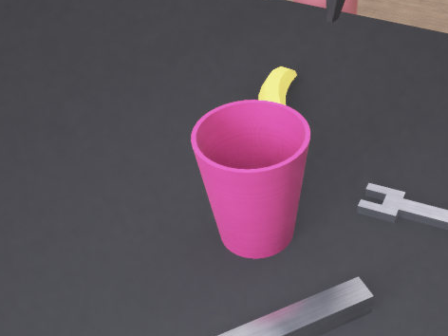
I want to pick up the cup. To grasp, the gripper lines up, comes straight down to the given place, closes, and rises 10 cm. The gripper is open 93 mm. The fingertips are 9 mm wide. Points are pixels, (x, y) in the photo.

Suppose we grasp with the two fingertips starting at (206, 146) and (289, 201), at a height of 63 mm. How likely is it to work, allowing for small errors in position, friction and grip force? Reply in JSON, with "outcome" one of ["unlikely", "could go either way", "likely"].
{"outcome": "could go either way"}
